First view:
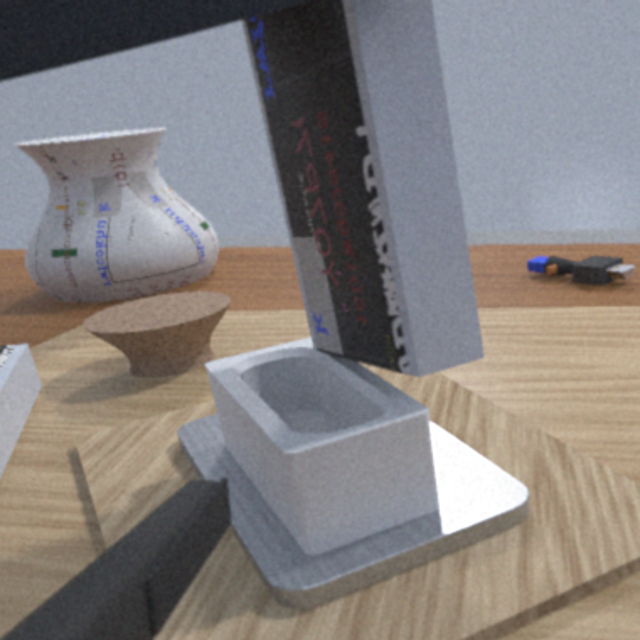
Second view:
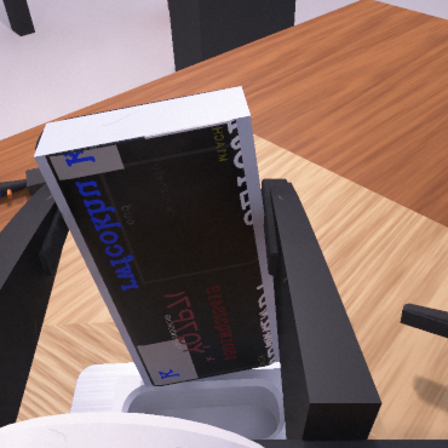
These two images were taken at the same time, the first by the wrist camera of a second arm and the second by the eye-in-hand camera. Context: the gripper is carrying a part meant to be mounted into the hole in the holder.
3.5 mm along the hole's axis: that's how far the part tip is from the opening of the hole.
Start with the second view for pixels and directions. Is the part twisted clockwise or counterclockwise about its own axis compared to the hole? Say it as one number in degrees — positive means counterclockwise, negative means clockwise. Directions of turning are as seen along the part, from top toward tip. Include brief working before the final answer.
Across its tip, its midline runs from (143, 368) to (280, 342)
Matched to the hole, that would run from (144, 363) to (281, 347)
So it's rolled about 4° counterclockwise
So: 4
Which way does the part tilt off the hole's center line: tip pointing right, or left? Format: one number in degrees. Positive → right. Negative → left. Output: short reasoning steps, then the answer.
Tip at (212, 355)
50 mm back along its center line: (187, 273)
If it were straight, that would be at (205, 272)
The difference has a component of 17.9 px left
At about 3.0 px/mm, that's 17.9 / 3.0 = 6.0 mm
Its top leans asin(6.0 / 50) = 7° that way, so its tip points right
So: 7
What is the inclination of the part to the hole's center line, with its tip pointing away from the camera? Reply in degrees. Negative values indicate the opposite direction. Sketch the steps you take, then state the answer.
If it were straight, the part would be seen about 31° from end-on
It's seen about 32° from end-on
Its top leans 32 - 31 = 1° farther from the camera, so its tip points closer to the camera
So: -1
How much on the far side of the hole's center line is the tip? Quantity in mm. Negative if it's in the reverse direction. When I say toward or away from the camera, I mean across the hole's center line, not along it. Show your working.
The second view: tip at (212, 355), hole at (202, 411)
The first view: tip at (389, 352), hole at (304, 384)
Let g be the gap along the axis, d the offset away from the second view's camera, and s the offset to the right in the second view
s ≈ 5.7 mm
In the second view it looks 18.9 mm out along the axis: 0.43 g + 0.9 d - 0.03 s = 18.9
In the first view it looks 3.8 mm out along the axis: 0.94 g + 0.12 d - 0.31 s = 3.8
Solving: g = 3.4 mm, d = 19.6 mm
So: 19.6
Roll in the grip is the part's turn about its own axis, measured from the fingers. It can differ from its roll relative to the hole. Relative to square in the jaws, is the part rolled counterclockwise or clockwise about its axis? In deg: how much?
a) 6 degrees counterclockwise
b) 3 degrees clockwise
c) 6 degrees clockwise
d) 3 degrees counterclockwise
a
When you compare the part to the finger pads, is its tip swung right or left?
Right
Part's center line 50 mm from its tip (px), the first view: (346, 123)
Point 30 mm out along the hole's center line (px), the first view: (278, 251)
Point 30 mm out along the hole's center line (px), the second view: (197, 367)
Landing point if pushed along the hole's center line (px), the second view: (212, 359)
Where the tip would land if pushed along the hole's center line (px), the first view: (391, 367)
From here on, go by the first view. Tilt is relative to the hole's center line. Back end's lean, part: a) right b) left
b
